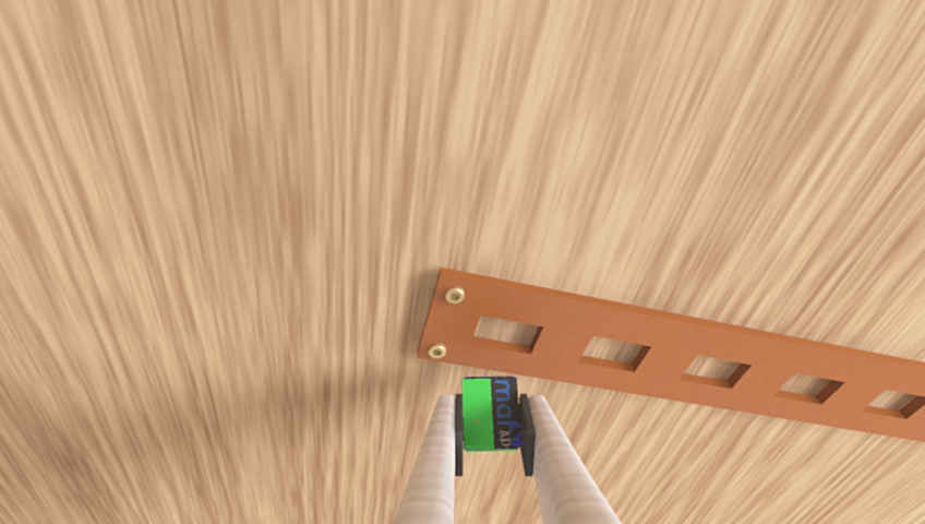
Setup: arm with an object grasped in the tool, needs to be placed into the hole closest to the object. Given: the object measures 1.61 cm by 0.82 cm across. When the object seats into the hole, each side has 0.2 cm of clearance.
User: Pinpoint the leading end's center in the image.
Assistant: (488, 379)
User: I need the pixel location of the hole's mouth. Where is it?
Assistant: (506, 335)
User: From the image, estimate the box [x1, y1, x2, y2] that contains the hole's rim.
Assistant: [470, 315, 543, 354]
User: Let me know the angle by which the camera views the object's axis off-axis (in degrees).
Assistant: 75
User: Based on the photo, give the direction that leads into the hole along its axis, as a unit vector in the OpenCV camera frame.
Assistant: [-0.01, -0.58, 0.82]
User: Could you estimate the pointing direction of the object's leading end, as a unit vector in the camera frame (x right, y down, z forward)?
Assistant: [-0.03, -0.88, 0.48]
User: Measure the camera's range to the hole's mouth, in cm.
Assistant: 14.9 cm
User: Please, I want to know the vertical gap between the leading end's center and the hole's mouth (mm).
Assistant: 9.9
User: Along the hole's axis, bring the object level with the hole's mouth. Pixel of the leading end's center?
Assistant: (486, 355)
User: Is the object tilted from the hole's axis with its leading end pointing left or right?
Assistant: right
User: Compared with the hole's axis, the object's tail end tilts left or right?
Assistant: left
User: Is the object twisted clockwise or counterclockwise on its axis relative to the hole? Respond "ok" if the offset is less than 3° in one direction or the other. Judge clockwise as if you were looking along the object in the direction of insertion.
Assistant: counterclockwise
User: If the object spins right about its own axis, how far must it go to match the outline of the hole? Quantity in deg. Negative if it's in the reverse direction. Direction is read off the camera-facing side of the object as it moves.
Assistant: +14
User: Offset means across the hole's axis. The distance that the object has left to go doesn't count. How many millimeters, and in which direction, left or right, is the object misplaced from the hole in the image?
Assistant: 7.0 mm, left
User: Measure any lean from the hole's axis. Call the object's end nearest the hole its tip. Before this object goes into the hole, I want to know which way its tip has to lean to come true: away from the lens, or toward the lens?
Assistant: Away from the lens
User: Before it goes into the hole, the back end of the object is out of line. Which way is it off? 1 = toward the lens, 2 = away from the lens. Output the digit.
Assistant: 2
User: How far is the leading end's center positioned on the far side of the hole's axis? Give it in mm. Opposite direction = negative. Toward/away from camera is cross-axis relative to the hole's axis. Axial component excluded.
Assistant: +7.9
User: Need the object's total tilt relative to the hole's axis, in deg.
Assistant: 26
